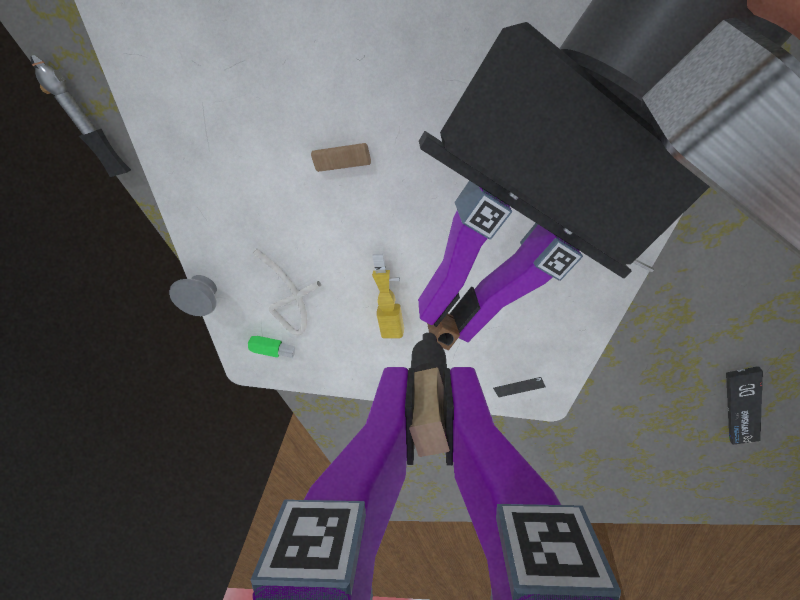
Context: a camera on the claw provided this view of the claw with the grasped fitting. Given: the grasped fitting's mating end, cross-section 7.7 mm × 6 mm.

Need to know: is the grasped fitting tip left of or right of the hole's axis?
left
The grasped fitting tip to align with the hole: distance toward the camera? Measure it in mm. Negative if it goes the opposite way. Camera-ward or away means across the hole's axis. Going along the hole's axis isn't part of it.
-20.1
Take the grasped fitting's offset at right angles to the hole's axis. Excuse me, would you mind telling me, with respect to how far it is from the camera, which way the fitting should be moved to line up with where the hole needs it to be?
Farther from the camera
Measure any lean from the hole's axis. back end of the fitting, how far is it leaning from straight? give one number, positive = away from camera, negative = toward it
-9°
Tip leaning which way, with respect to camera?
Away from the camera.
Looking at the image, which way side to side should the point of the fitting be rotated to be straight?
Left
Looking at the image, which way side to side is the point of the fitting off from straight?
Right
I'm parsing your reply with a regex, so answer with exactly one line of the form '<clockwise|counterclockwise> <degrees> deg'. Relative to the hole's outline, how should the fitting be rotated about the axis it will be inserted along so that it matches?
counterclockwise 44 deg
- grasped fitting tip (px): (428, 339)
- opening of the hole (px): (445, 339)
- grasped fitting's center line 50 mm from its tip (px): (429, 403)
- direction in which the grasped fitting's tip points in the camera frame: [0.05, -0.34, 0.94]
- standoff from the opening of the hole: 24.7 mm
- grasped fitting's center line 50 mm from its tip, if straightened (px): (446, 417)
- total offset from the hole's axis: 21.8 mm
